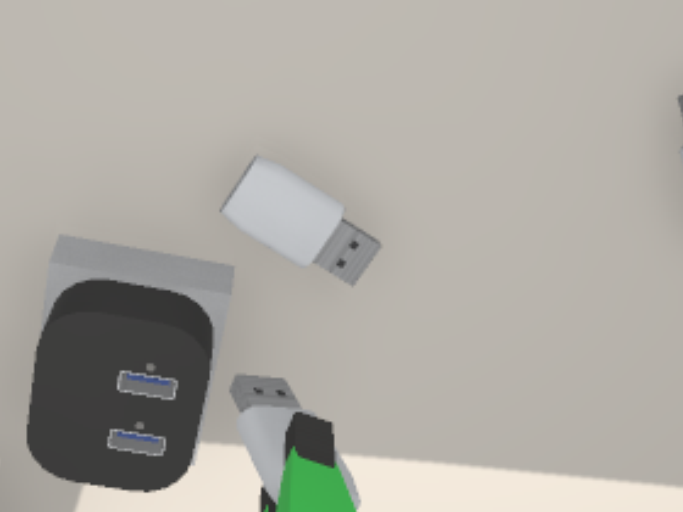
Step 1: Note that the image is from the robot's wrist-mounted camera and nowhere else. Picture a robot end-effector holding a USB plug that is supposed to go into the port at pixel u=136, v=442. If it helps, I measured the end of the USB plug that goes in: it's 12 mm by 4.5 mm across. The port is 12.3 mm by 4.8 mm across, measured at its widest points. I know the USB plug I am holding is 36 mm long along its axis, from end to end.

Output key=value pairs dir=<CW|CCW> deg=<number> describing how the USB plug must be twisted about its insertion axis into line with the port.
dir=CCW deg=9.4
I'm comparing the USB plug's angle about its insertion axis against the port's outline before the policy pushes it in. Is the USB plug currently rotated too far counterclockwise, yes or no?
No.
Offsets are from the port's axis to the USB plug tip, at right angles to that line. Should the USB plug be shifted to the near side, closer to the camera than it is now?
No
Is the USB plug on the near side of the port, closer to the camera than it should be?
Yes
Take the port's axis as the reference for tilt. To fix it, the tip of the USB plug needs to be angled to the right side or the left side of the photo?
It needs to be angled to the right side.
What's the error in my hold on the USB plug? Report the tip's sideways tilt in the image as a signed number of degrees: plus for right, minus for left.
-20.4°
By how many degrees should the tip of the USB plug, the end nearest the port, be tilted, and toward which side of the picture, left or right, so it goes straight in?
20.4° to the right
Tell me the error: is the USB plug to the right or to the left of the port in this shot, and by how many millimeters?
To the right, 25 millimeters
